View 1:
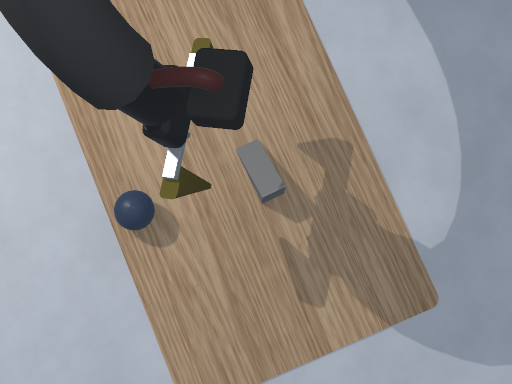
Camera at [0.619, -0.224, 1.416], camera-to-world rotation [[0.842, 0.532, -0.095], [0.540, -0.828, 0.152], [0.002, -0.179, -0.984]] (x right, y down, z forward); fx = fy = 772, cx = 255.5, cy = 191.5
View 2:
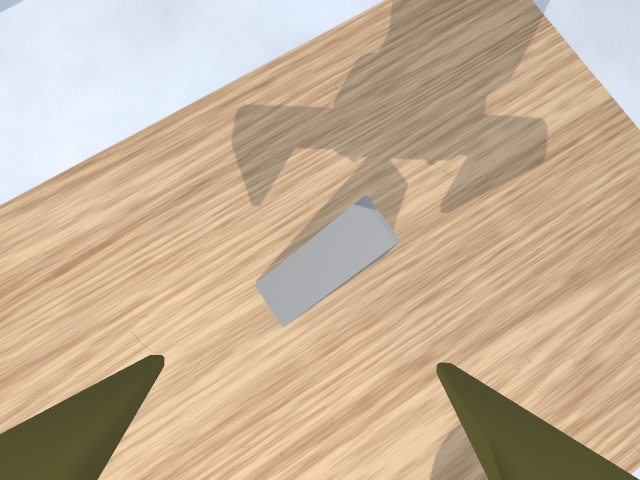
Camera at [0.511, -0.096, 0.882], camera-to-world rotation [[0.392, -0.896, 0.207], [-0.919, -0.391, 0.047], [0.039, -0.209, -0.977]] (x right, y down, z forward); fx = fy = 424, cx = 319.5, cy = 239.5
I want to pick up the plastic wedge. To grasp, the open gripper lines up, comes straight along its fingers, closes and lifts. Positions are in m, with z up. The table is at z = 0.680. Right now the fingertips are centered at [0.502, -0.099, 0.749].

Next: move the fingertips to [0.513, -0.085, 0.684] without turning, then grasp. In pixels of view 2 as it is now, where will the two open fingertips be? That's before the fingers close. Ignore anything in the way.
[193, 314] and [372, 319]

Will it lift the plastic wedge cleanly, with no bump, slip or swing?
No
